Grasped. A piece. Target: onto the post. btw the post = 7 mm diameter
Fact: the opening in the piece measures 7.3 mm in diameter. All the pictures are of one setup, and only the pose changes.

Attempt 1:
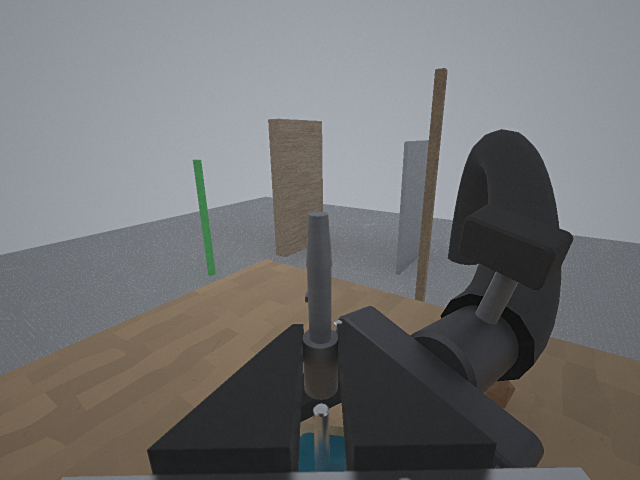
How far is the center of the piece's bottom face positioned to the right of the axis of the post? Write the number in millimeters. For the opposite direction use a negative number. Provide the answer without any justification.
0
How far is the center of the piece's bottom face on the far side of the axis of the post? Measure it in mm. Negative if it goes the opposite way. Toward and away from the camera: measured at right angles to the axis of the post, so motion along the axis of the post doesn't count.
0
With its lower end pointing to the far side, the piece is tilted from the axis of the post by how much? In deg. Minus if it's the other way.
0.0
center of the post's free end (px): [321, 408]
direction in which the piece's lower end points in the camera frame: [0.01, 0.95, 0.31]
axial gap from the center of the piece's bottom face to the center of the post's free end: 12 mm

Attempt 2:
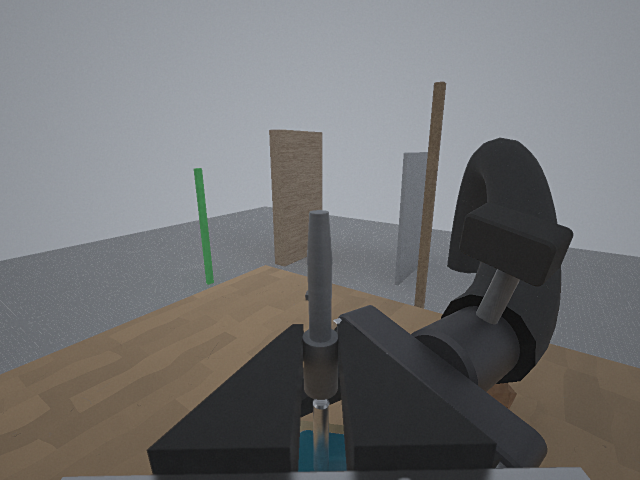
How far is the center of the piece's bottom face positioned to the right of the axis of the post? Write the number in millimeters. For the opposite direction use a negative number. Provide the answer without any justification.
0
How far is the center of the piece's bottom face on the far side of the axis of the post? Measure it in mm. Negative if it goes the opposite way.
0
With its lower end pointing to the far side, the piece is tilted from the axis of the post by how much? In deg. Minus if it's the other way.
0.0
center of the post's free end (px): [321, 401]
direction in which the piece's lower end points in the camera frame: [0.01, 0.96, 0.28]
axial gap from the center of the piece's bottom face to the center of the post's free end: 7 mm

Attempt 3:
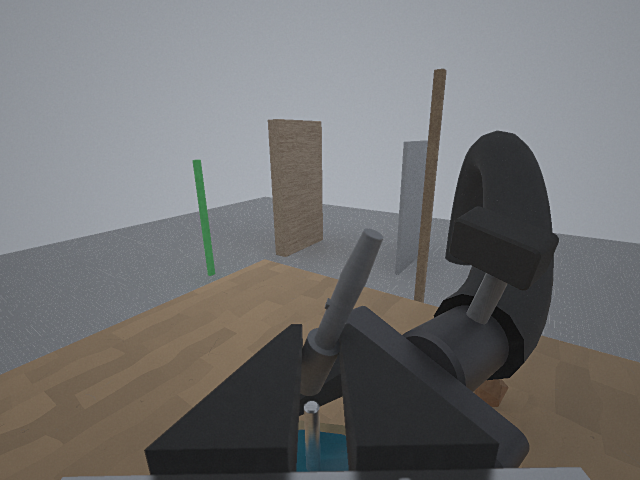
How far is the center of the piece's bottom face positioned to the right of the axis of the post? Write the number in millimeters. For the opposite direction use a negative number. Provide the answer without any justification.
-2
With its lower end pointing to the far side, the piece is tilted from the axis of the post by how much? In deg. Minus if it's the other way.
10.5
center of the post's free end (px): [311, 405]
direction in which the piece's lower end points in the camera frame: [-0.31, 0.84, 0.44]
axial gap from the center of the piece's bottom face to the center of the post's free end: 13 mm

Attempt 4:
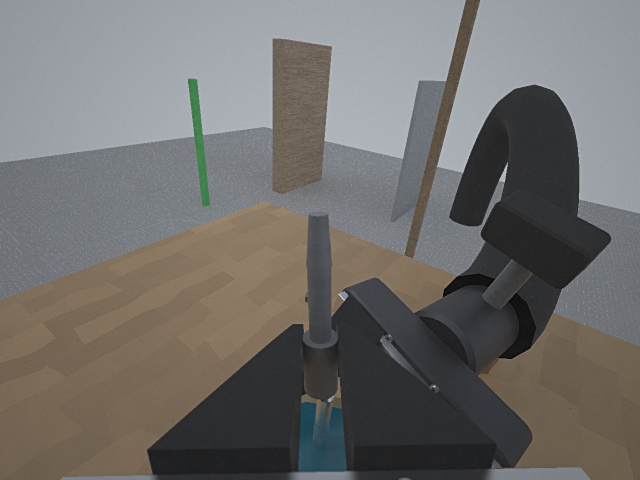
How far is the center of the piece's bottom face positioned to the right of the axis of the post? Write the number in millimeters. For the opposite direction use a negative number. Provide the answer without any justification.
-2
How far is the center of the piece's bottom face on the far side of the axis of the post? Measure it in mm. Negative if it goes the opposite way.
0
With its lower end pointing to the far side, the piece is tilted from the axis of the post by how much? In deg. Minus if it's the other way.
-10.5
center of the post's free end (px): [325, 393]
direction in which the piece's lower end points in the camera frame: [0.01, 0.95, 0.31]
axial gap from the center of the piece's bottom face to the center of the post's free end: 4 mm

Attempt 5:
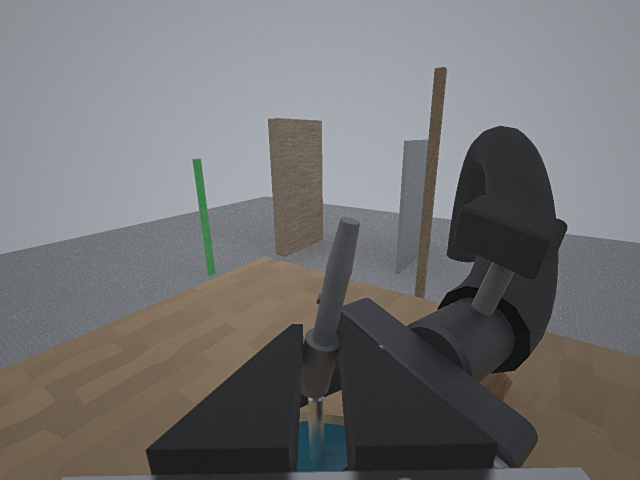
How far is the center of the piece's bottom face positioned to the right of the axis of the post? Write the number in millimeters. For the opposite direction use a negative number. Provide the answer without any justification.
-1
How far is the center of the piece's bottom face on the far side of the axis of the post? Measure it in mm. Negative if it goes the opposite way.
-1
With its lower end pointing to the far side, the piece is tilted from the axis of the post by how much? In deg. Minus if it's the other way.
4.2
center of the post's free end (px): [315, 394]
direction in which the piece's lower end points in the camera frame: [-0.18, 0.91, 0.37]
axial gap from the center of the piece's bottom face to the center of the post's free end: 6 mm

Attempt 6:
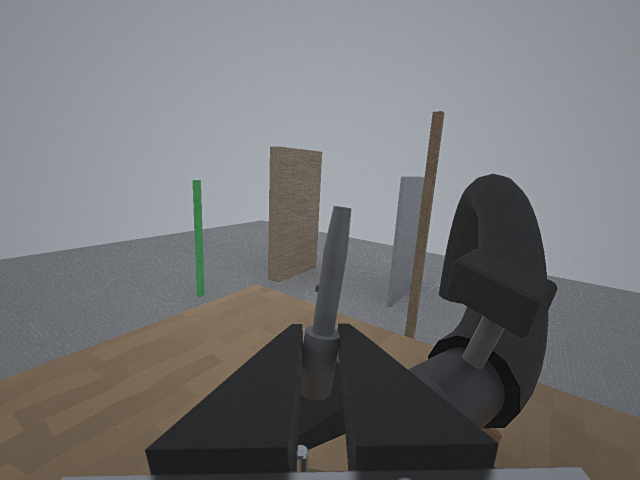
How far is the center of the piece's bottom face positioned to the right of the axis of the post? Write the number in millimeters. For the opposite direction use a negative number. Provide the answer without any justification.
4
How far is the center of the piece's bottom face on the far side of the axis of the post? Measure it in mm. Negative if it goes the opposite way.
2
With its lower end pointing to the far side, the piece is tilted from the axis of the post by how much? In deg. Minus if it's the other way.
-7.3
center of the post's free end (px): [300, 450]
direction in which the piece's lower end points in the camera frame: [-0.15, 0.98, 0.10]
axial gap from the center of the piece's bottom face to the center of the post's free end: 28 mm
